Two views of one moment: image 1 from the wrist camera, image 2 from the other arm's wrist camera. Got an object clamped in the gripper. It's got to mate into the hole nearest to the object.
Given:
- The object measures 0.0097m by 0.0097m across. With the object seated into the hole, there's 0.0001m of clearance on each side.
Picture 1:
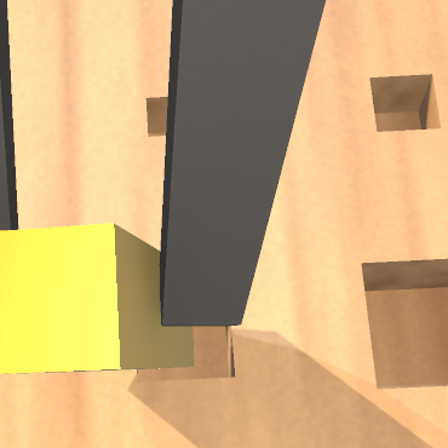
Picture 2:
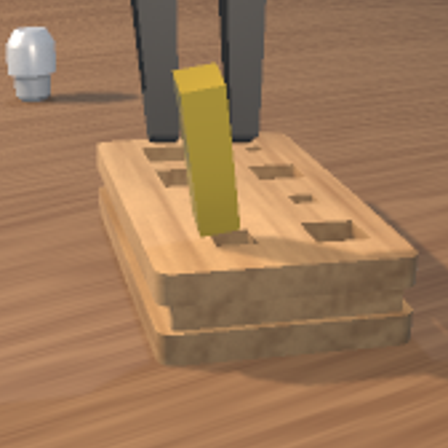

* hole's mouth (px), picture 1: (183, 334)
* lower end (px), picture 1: (144, 320)
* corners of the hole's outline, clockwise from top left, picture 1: (133, 292), (228, 287), (235, 377), (137, 381)
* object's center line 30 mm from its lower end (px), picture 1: (77, 306)
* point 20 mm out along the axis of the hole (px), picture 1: (187, 252)
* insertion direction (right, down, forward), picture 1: [0.05, 0.36, 0.93]
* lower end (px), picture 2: (216, 220)
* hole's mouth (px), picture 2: (232, 237)
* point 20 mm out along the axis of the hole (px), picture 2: (232, 156)
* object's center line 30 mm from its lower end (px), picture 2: (203, 115)
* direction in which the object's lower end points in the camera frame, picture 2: [0.15, 0.64, 0.75]
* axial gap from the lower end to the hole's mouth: 4.6 mm
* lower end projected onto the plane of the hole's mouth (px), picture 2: (216, 239)
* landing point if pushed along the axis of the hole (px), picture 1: (144, 336)
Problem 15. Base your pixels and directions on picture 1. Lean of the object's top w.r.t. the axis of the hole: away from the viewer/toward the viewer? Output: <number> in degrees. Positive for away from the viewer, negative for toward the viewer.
-19.6
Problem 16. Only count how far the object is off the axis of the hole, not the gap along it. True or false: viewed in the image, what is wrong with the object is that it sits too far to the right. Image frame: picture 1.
False
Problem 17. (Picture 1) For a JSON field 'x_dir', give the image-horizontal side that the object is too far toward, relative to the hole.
left
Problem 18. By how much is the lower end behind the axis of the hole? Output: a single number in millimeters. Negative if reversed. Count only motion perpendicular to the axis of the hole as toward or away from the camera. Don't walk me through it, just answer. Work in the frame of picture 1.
-0.3
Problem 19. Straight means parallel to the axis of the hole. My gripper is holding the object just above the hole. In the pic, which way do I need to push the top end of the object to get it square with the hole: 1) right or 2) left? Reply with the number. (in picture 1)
1
